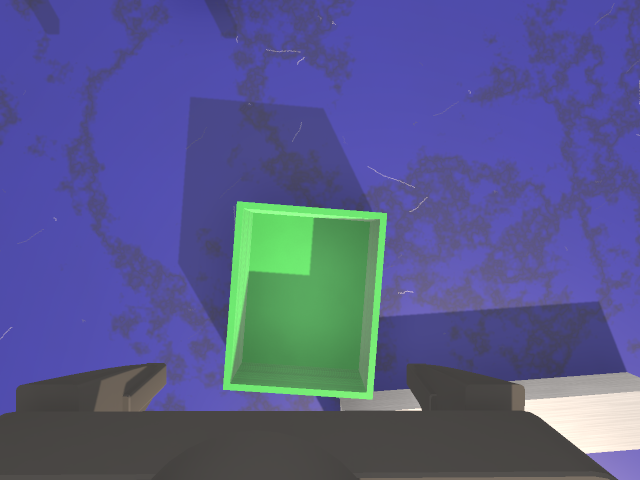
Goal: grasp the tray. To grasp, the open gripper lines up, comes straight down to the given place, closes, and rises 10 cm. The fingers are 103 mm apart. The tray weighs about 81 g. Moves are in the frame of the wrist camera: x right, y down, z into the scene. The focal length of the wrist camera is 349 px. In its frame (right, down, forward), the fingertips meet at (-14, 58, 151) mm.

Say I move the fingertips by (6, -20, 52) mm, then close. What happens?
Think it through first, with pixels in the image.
Open fingertips: (217, 304) and (394, 304)
Their height above the table: 50 mm
Way in: clear.
Between the pads: nothing. They close 10 mm short of it.
Answer: The fingers miss it, and close on air.

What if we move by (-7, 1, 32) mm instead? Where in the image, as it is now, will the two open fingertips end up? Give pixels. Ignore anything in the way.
(180, 353) and (378, 353)

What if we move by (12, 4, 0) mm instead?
(196, 382) and (434, 382)

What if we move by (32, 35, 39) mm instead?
(257, 411) and (446, 411)

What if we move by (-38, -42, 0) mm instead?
(77, 275) and (318, 277)
